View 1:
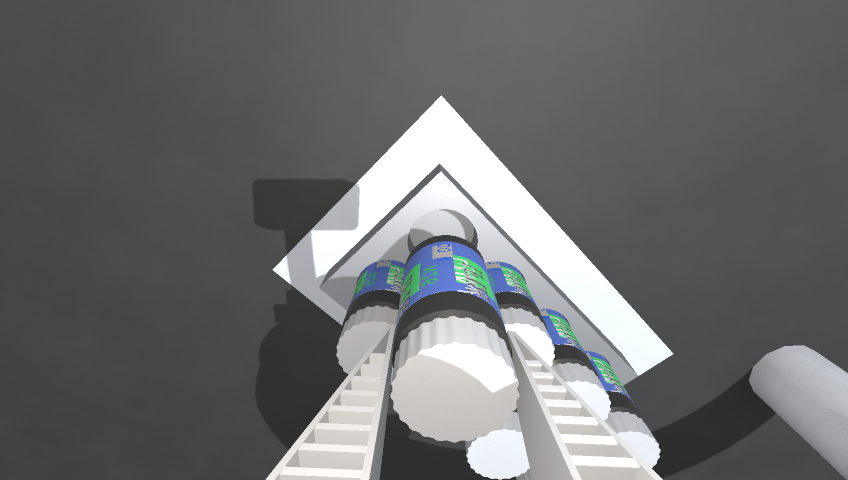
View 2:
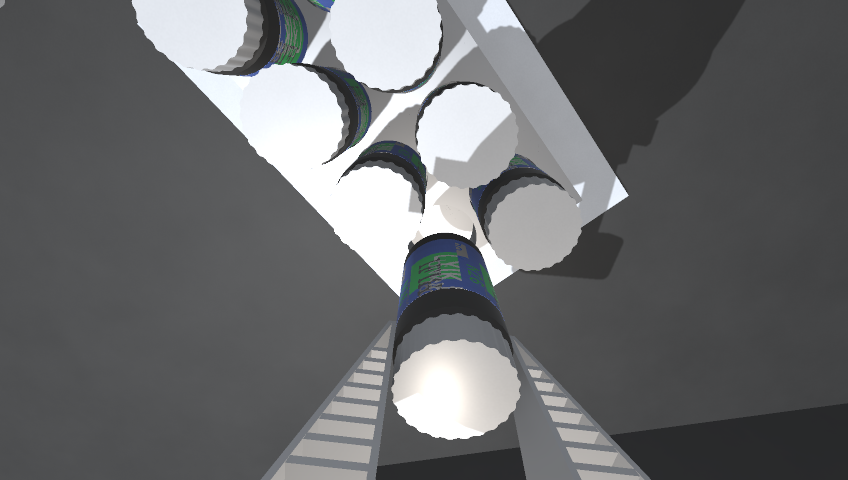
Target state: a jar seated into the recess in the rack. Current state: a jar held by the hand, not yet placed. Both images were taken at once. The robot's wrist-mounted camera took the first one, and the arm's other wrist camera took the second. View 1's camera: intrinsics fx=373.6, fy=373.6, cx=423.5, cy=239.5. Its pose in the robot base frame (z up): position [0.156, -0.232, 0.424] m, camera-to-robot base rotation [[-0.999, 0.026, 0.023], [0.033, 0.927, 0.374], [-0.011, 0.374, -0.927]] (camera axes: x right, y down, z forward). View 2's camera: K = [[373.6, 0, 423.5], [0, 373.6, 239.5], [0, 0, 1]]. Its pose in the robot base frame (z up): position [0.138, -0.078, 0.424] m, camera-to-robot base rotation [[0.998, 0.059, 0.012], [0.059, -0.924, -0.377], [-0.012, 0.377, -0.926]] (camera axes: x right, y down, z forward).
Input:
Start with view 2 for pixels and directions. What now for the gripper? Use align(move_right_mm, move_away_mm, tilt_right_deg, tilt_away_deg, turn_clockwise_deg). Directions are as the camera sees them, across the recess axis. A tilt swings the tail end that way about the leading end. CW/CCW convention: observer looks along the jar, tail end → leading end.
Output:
align(-0.1, -0.5, 0, 0, 0)
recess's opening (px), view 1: (442, 242)
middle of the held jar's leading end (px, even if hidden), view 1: (444, 270)
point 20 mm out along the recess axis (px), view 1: (444, 257)
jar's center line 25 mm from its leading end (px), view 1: (447, 299)
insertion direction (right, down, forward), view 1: [0.01, -0.37, 0.93]
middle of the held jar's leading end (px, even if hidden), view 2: (444, 268)
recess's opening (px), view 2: (441, 238)
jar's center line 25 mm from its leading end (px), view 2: (446, 296)
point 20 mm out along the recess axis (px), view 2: (442, 253)
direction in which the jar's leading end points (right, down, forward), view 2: [0.01, -0.38, 0.93]
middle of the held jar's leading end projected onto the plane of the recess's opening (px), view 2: (441, 239)
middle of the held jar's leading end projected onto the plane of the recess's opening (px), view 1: (442, 241)
